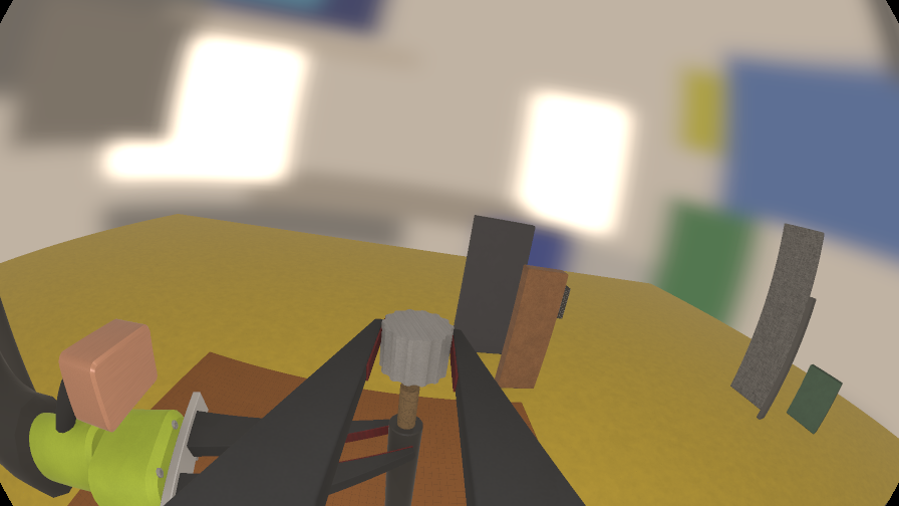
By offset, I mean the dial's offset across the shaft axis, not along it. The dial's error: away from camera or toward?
Toward the camera.
